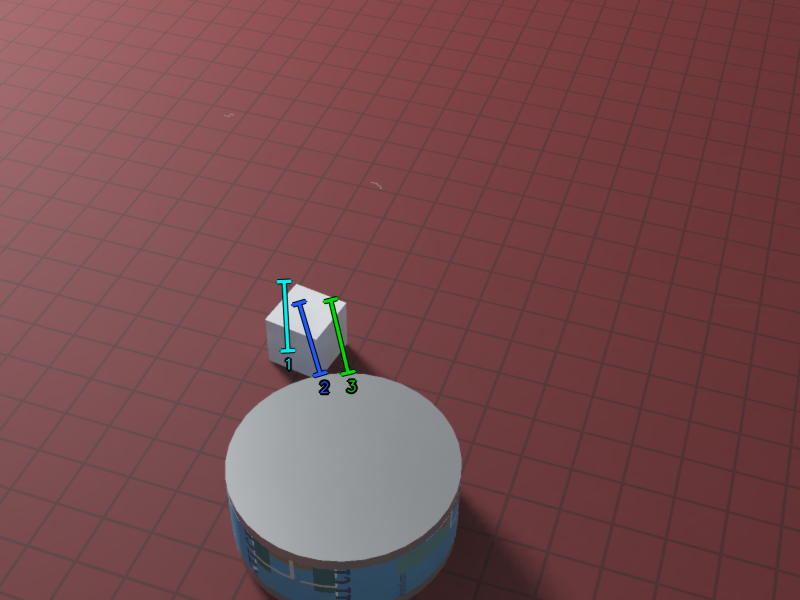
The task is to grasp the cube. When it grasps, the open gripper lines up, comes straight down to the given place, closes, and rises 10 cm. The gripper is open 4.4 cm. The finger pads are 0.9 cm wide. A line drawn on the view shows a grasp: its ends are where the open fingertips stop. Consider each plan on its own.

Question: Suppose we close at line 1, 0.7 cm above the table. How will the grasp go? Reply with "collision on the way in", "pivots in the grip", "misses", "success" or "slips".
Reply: collision on the way in

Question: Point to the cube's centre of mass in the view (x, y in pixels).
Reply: [307, 331]

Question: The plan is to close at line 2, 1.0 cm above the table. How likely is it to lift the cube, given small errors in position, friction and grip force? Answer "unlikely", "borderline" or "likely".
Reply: likely
